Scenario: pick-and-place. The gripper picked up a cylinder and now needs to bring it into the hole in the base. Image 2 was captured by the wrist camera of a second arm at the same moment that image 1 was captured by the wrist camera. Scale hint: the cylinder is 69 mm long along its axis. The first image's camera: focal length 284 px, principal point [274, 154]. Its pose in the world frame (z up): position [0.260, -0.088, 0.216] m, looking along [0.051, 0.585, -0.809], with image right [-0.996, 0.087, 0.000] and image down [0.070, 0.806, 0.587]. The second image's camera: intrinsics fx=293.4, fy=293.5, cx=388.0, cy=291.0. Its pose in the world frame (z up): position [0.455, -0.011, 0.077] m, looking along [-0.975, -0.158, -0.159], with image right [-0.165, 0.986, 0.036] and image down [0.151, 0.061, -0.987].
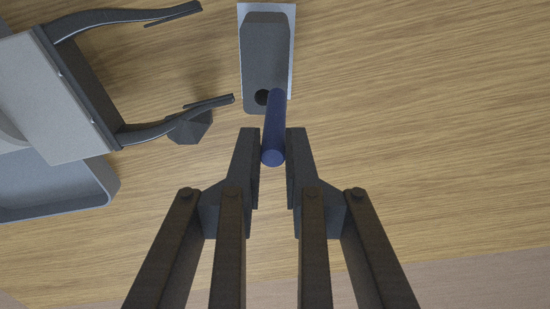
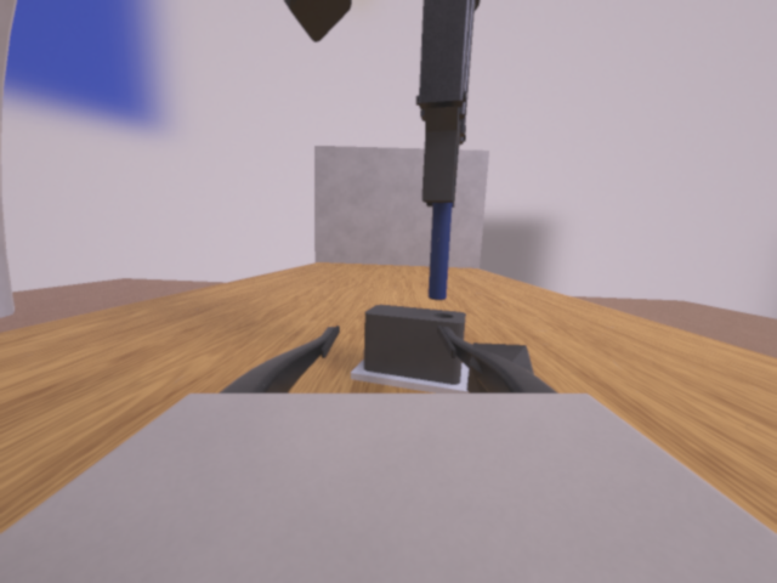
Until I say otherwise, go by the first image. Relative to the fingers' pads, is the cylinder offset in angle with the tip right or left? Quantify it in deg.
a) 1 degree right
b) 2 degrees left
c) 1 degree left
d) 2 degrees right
d
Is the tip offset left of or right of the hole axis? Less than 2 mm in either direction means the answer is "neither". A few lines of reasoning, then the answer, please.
Tip at [277, 95], hole at [263, 97]
Gap along the axis ≈ 8.6 mm
Pushed straight in, it lands at [276, 90]
Its miss has a component of 13.3 px right
Scale that way ≈ 1.46 px/mm
Offset = 13.3 / 1.46 = 9.1 mm
Answer: Right
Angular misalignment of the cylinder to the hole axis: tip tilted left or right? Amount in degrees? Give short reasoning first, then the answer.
Tip at [277, 95]
50 mm back along its center line: [274, 136]
If it were straight, that would be at [277, 136]
The difference has a component of 3.6 px left
At about 1.95 px/mm, that's 3.6 / 1.95 = 1.8 mm
Its back end leans asin(1.8 / 50) = 2° that way, so its tip points right
Answer: Right, 2 degrees
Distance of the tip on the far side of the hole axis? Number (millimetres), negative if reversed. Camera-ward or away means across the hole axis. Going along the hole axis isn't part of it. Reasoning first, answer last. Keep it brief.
The first image: tip at [277, 95], hole at [263, 97]
The second image: tip at [437, 298], hole at [443, 315]
Let g be the gap along the axis, d the offset away from the first image's camera, and s the offset to the right in the first image
s ≈ 9.1 mm
In the first image it looks -1.9 mm out along the axis: 0.42 g + 0.91 d - 0.05 s = -1.9
In the second image it looks 10.6 mm out along the axis: 0.97 g - 0.02 d + 0.23 s = 10.6
Solving: g = 8.7 mm, d = -5.6 mm
Answer: -5.6
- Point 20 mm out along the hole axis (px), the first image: [262, 110]
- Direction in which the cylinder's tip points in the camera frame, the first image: [0.04, -0.58, 0.81]
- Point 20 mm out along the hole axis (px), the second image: [445, 283]
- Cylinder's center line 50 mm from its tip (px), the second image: [441, 219]
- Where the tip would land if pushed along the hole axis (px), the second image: [436, 311]
